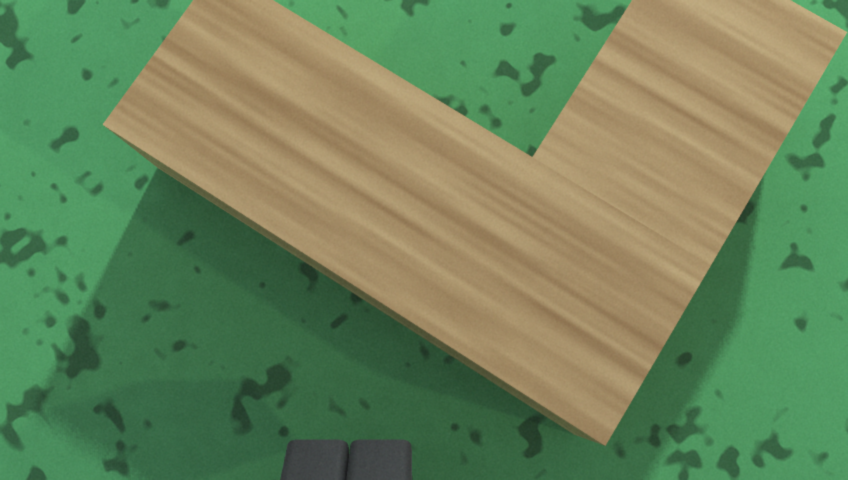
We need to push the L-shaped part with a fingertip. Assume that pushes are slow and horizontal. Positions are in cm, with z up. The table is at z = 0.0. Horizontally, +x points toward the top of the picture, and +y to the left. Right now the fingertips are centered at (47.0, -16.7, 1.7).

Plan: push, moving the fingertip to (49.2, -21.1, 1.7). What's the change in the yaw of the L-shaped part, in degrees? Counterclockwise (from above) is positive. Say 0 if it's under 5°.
26

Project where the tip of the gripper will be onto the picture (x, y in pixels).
(648, 316)

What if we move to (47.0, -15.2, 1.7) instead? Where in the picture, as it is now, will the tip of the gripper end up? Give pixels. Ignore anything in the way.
(247, 464)

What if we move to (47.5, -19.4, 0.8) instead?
(532, 430)

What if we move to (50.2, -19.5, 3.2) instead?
(551, 228)

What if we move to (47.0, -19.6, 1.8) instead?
(555, 466)
